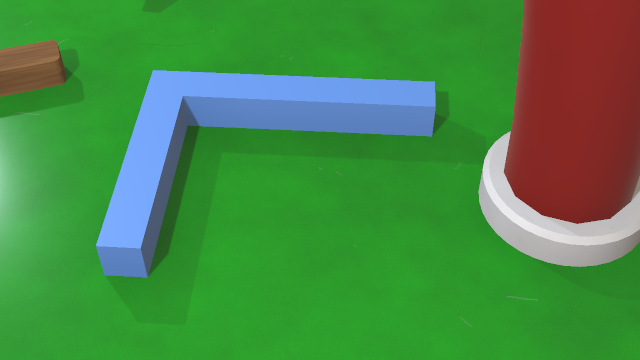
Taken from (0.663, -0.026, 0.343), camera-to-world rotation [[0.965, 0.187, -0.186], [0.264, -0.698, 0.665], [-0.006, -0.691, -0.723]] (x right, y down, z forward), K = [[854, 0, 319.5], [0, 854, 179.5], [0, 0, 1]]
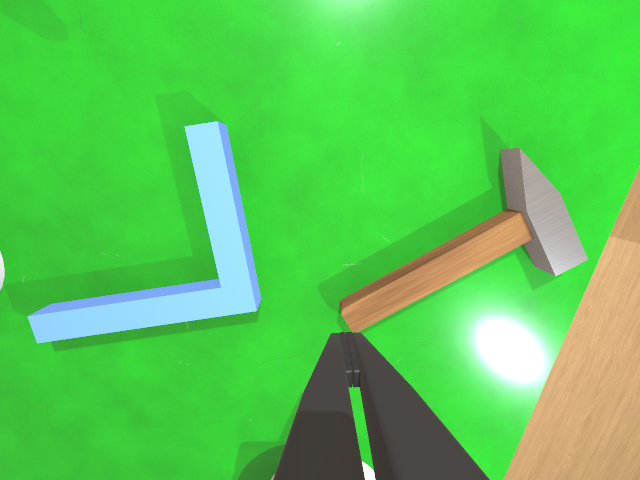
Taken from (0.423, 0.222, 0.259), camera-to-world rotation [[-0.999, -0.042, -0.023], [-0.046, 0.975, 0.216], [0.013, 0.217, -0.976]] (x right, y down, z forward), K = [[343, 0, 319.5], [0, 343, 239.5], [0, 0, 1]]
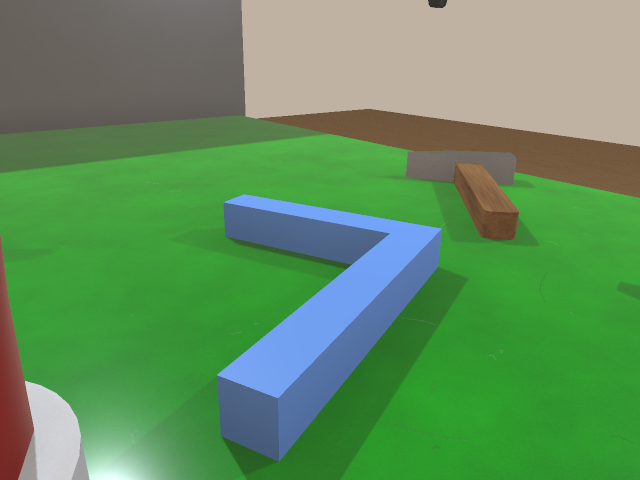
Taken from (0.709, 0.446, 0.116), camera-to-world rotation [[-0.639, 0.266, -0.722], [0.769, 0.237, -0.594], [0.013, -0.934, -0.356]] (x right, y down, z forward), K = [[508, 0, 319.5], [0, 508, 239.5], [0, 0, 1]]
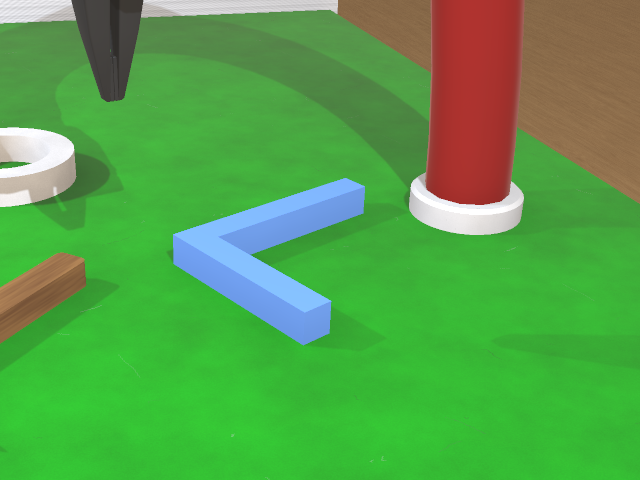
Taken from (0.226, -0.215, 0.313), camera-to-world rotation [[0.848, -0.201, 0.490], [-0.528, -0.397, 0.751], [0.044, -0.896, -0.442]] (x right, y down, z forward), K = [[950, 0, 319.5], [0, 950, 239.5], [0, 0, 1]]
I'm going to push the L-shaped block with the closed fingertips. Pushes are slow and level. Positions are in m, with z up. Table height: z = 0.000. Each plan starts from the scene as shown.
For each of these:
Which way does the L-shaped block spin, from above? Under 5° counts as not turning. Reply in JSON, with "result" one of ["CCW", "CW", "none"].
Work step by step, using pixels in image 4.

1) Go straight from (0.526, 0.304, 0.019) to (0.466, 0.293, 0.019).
Center of mass: (268, 247)
Path: (273, 235) to (203, 260)
Looking along the push, its line passes 0.001 m right of the center of mass.
That leaves almost no lever to turn it.
Answer: {"result": "none"}

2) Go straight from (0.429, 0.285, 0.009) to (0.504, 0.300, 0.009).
Center of mass: (268, 247)
Path: (155, 291) to (248, 257)
Looking along the push, its line passes 0.001 m left of the center of mass.
That leaves almost no lever to turn it.
Answer: {"result": "none"}

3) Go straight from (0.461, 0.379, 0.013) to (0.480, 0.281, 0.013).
Center of mass: (268, 247)
Path: (144, 220) to (229, 270)
Looking along the push, its line passes 0.045 m right of the center of mass.
Pushing on the right turns it counterclockwise.
Answer: {"result": "CCW"}

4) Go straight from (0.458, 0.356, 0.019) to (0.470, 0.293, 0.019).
Center of mass: (268, 247)
Path: (153, 226) to (208, 259)
Looking along the push, its line passes 0.052 m right of the center of mass.
Pushing on the right turns it counterclockwise.
Answer: {"result": "CCW"}

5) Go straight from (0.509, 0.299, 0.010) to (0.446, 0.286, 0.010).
Center of mass: (268, 247)
Path: (255, 255) to (179, 283)
Looking along the push, its line passes 0.002 m left of the center of mass.
That leaves almost no lever to turn it.
Answer: {"result": "none"}

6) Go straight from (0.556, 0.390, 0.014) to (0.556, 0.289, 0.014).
Center of mass: (268, 247)
Path: (253, 190) to (320, 242)
Looking along the push, its line passes 0.034 m left of the center of mass.
Pushing on the left turns it clockwise.
Answer: {"result": "CW"}

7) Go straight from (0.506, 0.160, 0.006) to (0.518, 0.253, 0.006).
Center of mass: (268, 247)
Path: (363, 359) to (300, 286)
Looking along the push, its line passes 0.003 m right of the center of mass.
That leaves almost no lever to turn it.
Answer: {"result": "none"}

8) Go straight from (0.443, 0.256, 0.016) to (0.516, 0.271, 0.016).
Center of mass: (268, 247)
Path: (195, 296) to (285, 262)
Looking along the push, its line passes 0.031 m right of the center of mass.
Pushing on the right turns it counterclockwise.
Answer: {"result": "CCW"}
